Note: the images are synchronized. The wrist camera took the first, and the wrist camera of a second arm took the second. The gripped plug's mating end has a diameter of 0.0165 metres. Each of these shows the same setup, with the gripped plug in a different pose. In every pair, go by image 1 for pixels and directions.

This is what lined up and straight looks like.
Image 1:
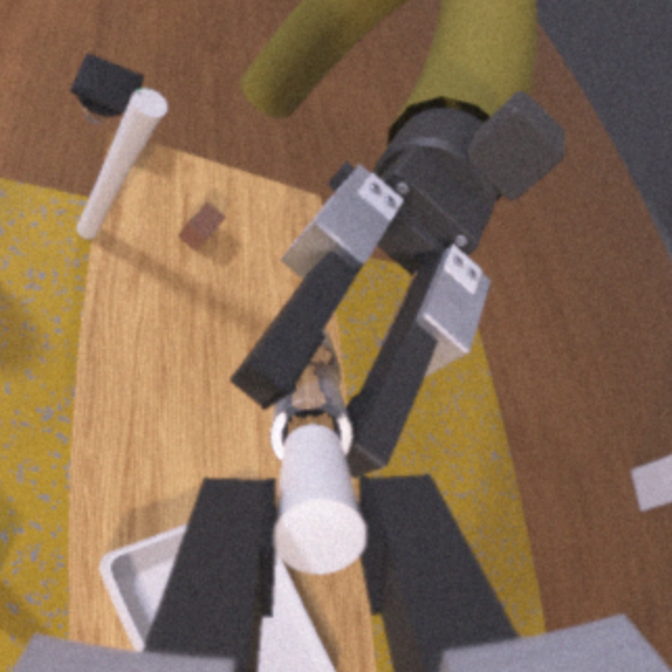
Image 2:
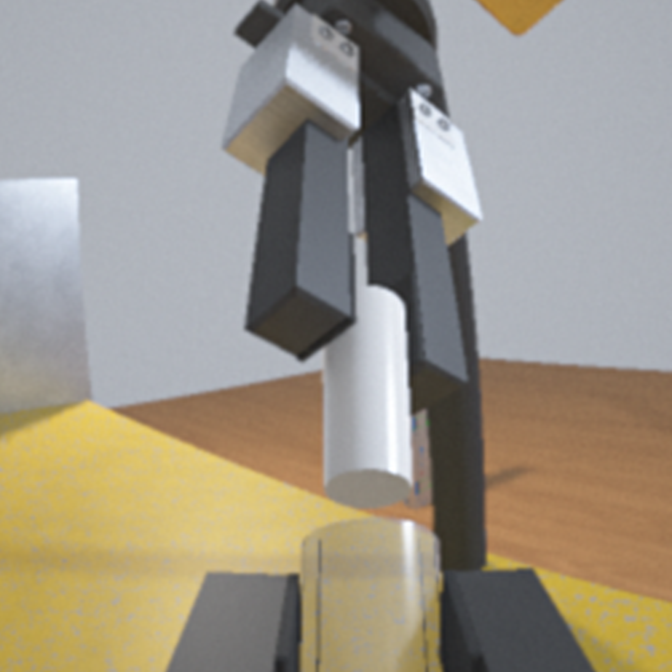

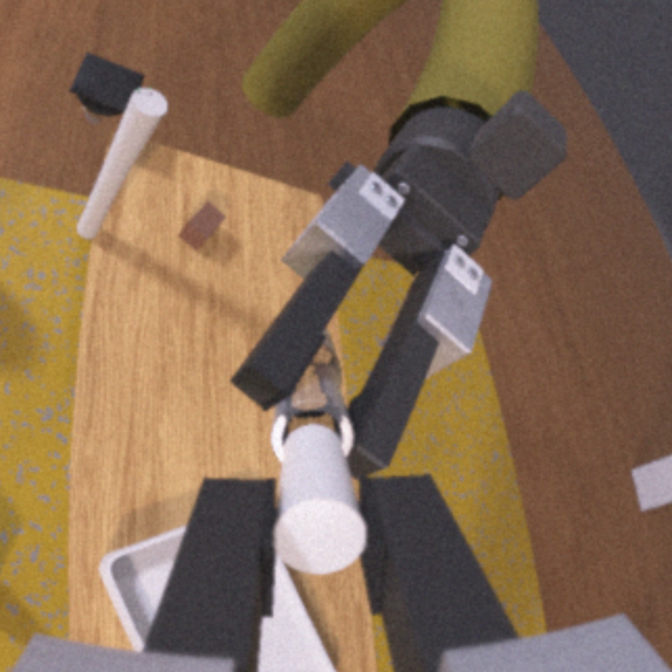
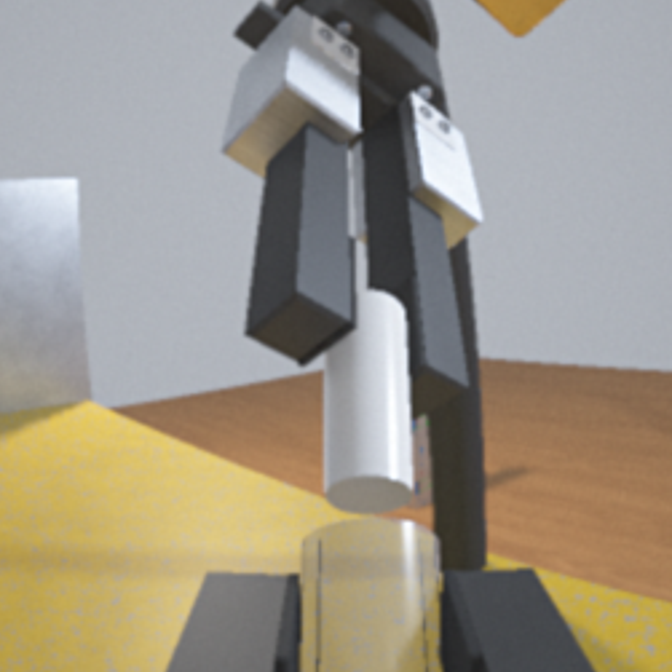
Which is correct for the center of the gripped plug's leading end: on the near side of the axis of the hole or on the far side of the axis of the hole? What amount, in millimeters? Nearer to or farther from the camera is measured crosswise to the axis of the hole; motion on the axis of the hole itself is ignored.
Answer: 0.0 mm
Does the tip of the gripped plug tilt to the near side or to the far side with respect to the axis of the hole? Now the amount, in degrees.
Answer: 0°

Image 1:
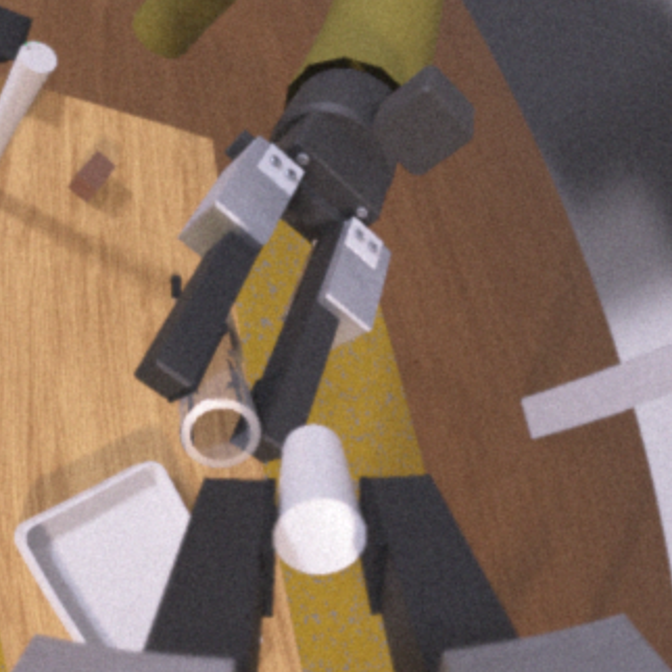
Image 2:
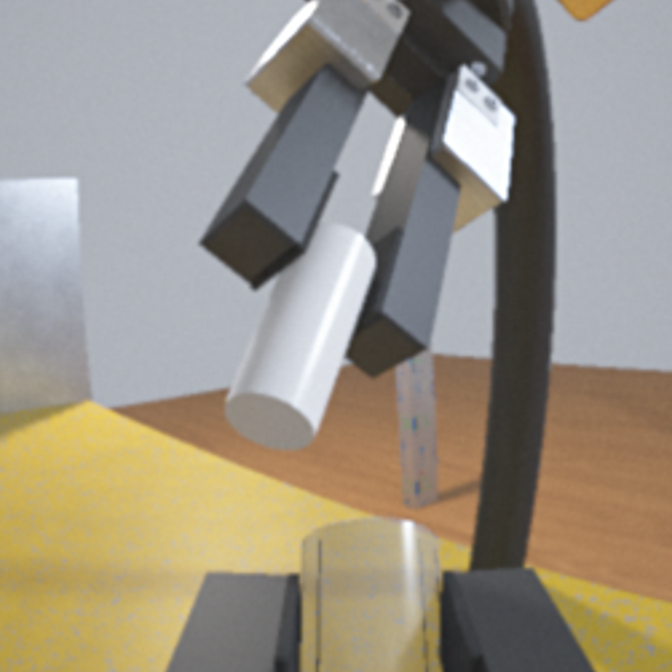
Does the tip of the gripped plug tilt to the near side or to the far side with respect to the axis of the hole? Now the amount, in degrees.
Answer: far side, 10°
